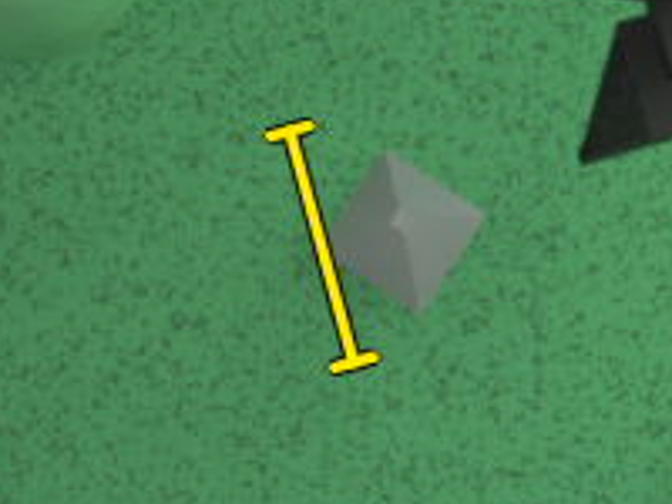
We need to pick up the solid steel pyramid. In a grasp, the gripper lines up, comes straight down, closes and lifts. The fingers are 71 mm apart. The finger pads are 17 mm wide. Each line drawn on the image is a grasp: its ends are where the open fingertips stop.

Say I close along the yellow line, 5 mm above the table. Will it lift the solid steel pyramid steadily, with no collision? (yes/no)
no
